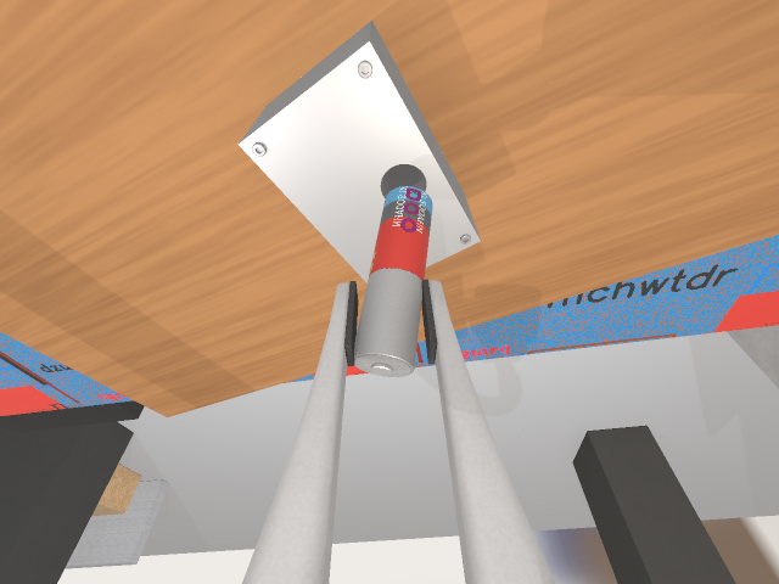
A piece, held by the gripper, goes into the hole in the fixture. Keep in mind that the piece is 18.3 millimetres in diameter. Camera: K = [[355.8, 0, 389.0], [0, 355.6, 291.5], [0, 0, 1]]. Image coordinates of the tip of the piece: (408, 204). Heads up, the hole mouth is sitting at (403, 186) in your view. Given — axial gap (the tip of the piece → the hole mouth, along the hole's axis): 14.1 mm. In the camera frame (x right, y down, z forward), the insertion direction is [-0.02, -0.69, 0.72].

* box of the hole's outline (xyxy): [380, 164, 426, 206]
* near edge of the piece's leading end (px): (405, 185)
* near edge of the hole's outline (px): (401, 164)
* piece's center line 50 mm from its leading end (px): (389, 320)
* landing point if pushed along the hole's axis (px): (406, 186)
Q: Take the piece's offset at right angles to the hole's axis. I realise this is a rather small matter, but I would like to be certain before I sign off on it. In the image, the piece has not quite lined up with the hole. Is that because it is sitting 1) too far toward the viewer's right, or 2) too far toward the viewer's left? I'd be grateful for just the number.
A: 1
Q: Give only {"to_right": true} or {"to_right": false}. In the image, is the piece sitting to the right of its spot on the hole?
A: {"to_right": true}
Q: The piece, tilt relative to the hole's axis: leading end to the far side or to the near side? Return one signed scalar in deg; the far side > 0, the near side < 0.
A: -13
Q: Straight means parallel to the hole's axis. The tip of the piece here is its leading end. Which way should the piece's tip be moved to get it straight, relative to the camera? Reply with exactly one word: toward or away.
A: away
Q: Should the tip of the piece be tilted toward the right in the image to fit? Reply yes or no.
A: no
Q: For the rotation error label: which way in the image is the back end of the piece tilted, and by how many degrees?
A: Left, 11°
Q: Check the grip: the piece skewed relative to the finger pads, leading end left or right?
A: right
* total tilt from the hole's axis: 17 degrees
